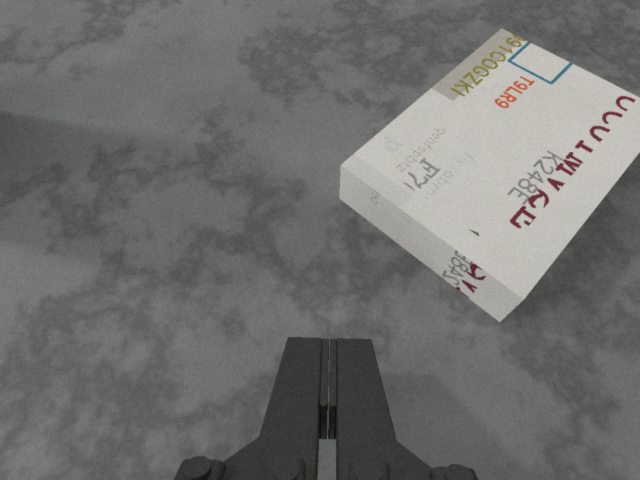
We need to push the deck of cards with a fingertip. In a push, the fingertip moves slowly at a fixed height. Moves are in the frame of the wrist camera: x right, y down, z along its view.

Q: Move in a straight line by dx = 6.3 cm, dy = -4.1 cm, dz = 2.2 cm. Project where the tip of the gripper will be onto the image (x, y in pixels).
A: (523, 210)

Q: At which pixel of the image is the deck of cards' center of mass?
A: (500, 156)

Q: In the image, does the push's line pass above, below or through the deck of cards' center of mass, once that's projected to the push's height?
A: Below it

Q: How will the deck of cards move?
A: It slides, and turns counterclockwise by about 25° (seen from above).
